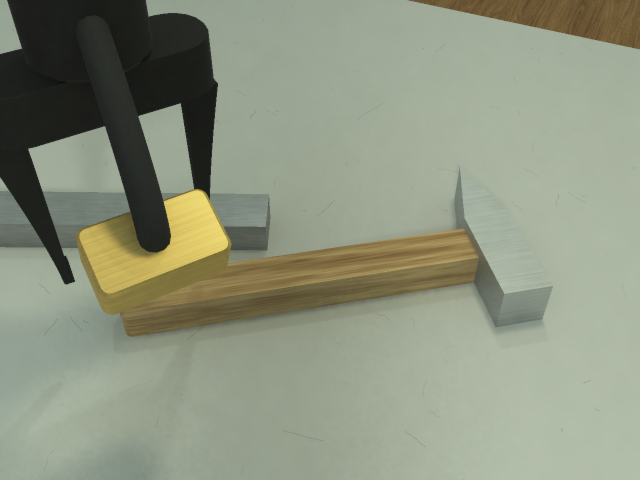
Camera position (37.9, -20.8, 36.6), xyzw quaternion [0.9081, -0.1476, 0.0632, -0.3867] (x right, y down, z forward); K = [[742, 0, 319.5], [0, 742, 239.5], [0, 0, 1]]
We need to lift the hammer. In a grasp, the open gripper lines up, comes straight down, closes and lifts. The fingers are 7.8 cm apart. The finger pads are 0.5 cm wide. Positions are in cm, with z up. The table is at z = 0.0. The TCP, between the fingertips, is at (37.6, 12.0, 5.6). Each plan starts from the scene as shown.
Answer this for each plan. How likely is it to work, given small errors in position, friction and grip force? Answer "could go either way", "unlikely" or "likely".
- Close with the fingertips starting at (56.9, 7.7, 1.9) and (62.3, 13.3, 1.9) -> could go either way
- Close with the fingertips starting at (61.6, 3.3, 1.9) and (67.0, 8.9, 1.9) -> unlikely
